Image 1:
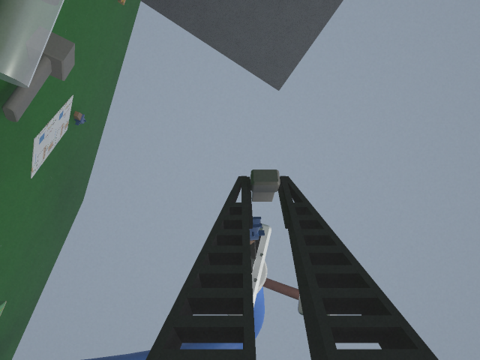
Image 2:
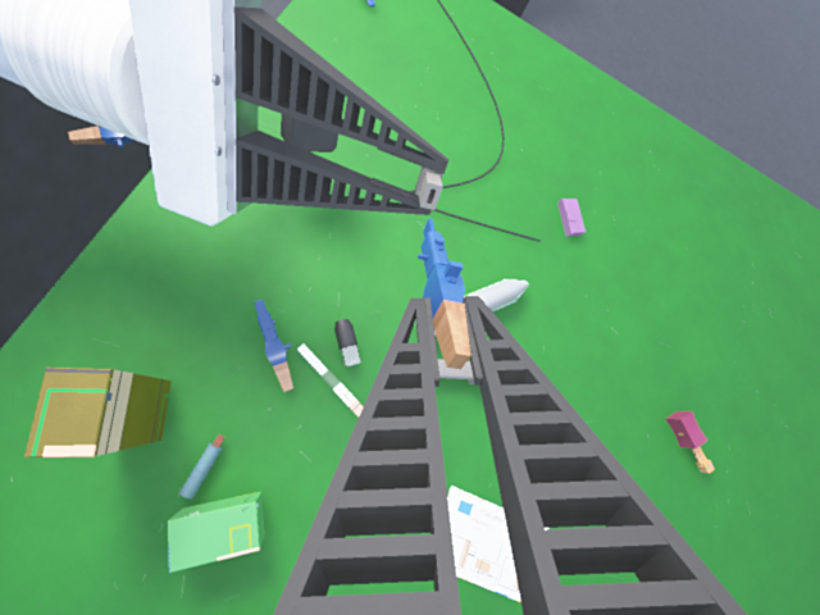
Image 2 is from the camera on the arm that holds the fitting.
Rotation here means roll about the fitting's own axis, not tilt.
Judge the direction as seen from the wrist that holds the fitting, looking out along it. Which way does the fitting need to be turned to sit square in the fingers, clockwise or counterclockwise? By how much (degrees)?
20° counterclockwise
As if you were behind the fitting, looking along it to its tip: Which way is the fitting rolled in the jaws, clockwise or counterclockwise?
Clockwise
